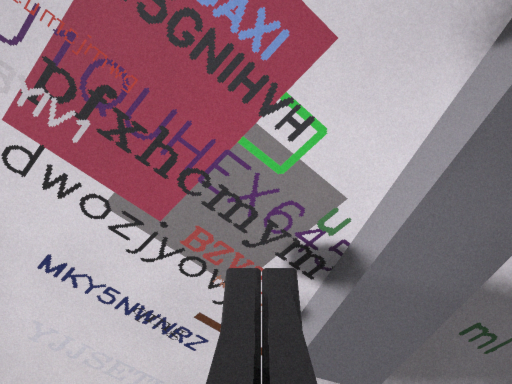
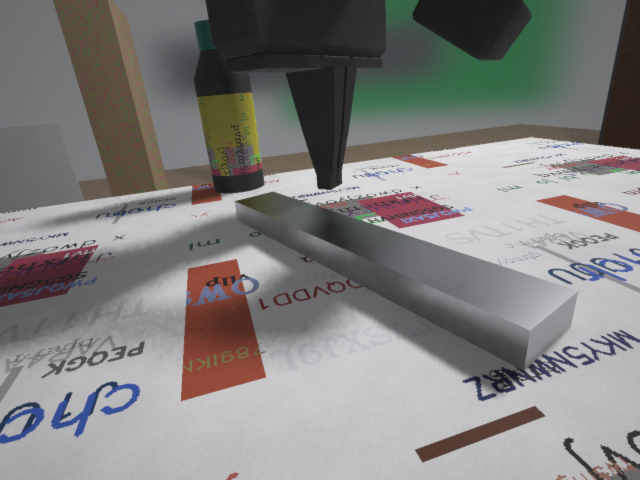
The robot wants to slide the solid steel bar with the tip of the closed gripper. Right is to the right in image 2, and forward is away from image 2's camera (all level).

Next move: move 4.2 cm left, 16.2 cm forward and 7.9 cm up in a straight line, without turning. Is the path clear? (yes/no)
yes
